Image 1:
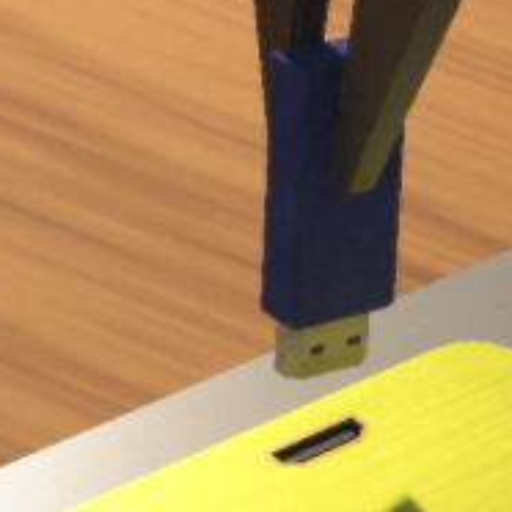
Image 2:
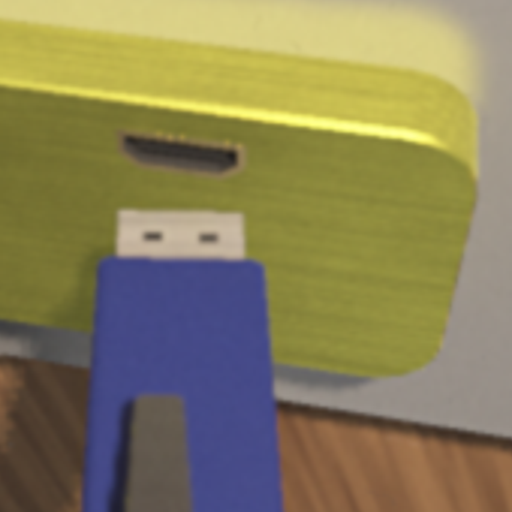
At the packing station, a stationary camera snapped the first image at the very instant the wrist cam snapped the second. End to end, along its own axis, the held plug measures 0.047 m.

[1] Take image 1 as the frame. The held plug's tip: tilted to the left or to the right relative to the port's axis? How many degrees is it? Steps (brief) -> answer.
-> Tip at x=324, y=366
30 mm back along its center line: x=334, y=169
If it were straight, that would be at x=319, y=189
The difference has a component of 15.7 px to the right
At about 7.4 px/mm, that's 15.7 / 7.4 = 2.1 mm
Its rear end leans asin(2.1 / 30) = 4° that way, so its tip points to the left
Answer: left, 4°

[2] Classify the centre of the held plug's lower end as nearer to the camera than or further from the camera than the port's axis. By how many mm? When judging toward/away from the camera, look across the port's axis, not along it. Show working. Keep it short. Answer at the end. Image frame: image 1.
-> Image 1: tip at x=324, y=366, port at x=320, y=443
Image 2: tip at x=180, y=225, port at x=180, y=155
Let g be the gap along the axis, d the offset away from image 1's camera, and s the offset to the right in image 1
s ≈ 0.9 mm
In image 1 it looks 10.7 mm out along the axis: 0.79 g + 0.61 d = 10.7
In image 2 it looks 7.8 mm out along the axis: 0.75 g - 0.6 d + 0.3 s = 7.8
Solving: g = 11.8 mm, d = 2.2 mm
Answer: further, 2.2 mm

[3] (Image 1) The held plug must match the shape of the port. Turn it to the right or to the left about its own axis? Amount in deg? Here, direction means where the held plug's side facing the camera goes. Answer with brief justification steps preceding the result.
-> Across its tip, its midline runs from x=283, y=377 to x=365, y=356
Matched to the port, that would run from x=283, y=377 to x=365, y=356
So it's rolled about 0°
Answer: 0°

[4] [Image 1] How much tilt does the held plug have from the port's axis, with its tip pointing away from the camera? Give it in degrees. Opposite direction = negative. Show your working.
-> Tip at x=324, y=366
30 mm back along its center line: x=334, y=169
If it were straight, that would be at x=319, y=189
The difference has a component of 23.0 px further from the camera
At about 4.07 px/mm, that's 23.0 / 4.07 = 5.7 mm
Its rear end leans asin(5.7 / 30) = 11° that way, so its tip points nearer to the camera
Answer: -11

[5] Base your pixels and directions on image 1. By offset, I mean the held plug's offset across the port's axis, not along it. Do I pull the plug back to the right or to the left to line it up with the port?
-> left

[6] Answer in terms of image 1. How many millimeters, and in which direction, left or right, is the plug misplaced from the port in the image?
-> 0.9 mm, right

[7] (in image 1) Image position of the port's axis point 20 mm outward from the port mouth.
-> x=317, y=328

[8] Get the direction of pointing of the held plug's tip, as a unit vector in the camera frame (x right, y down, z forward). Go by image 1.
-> [-0.10, 0.90, 0.42]

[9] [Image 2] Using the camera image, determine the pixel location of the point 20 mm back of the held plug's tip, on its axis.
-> x=180, y=361

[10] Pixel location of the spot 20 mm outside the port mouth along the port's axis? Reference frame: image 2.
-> x=151, y=286

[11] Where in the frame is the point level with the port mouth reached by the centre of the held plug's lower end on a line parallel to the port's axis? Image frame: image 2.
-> x=196, y=150

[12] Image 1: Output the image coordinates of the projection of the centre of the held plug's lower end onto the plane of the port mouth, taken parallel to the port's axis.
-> x=326, y=434

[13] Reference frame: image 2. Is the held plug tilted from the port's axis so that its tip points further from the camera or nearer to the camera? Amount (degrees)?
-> further, 8°
